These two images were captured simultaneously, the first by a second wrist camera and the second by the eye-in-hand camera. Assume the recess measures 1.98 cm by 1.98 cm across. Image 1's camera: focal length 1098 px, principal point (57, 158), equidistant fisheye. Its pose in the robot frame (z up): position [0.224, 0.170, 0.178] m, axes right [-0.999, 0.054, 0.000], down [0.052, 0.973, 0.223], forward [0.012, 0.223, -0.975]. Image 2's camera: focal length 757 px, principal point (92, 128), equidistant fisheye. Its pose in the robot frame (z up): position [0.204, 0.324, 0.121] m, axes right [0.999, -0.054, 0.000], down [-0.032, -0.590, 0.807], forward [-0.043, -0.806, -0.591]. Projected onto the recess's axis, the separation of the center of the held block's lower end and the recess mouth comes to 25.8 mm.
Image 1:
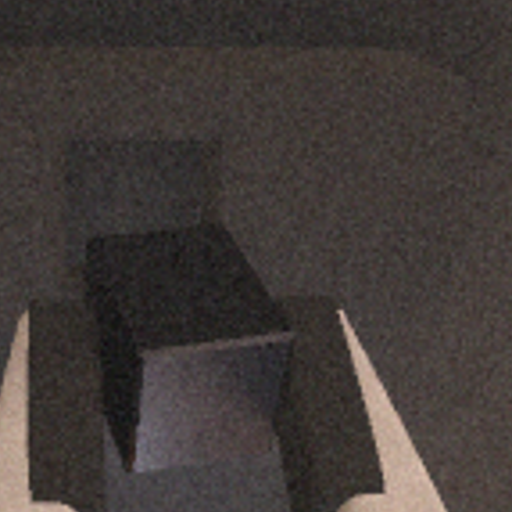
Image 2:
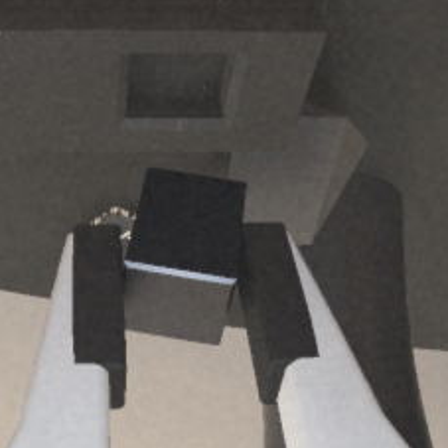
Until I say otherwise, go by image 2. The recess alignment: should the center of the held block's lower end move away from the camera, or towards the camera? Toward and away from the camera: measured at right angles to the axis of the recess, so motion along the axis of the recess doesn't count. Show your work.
Image 2: leading end at (191, 207), recess at (179, 94)
Image 1: leading end at (149, 287), recess at (136, 213)
Let g be the gap along the axis, d the offset away from image 2's camera, and s the offset to the right in image 2
s ≈ 0.5 mm
In image 2 it looks 19.2 mm out along the axis: 0.78 g + 0.62 d = 19.2
In image 1 it looks 8.7 mm out along the axis: 0.28 g - 0.95 d - 0.11 s = 8.7
Solving: g = 25.9 mm, d = -1.6 mm
Answer: away
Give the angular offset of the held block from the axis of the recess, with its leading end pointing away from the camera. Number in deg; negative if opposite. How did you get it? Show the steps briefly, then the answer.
If it were straight, the held block would be seen about 60° from end-on
It's seen about 44° from end-on
Its back end leans 60 - 44 = 16° towards the camera, so its leading end points away from the camera
Answer: 16
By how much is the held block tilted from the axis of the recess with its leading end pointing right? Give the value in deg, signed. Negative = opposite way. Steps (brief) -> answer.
Leading end at (191, 207)
20 mm back along its center line: (175, 298)
If it were straight, that would be at (200, 317)
The difference has a component of 22.6 px left
At about 6.53 px/mm, that's 22.6 / 6.53 = 3.5 mm
Its back end leans asin(3.5 / 20) = 10° that way, so its leading end points right
Answer: 10
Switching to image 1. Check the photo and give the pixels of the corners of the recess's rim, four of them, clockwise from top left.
(65, 143), (209, 143), (204, 280), (65, 281)
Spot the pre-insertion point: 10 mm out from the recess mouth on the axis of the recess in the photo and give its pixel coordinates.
(142, 234)
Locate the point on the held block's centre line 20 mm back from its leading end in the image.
(204, 396)
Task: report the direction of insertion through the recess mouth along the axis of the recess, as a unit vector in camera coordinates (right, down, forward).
[0.00, -0.22, 0.97]
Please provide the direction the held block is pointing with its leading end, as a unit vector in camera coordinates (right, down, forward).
[-0.21, -0.46, 0.86]
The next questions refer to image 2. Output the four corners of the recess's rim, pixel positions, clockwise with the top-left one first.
(129, 59), (238, 60), (223, 125), (125, 125)
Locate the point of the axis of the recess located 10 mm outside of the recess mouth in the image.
(183, 137)
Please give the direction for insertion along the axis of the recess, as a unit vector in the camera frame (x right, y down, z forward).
[0.00, -0.81, 0.59]
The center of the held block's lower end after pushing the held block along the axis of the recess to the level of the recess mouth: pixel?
(181, 88)
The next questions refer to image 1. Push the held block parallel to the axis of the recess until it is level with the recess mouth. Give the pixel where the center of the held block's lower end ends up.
(134, 225)
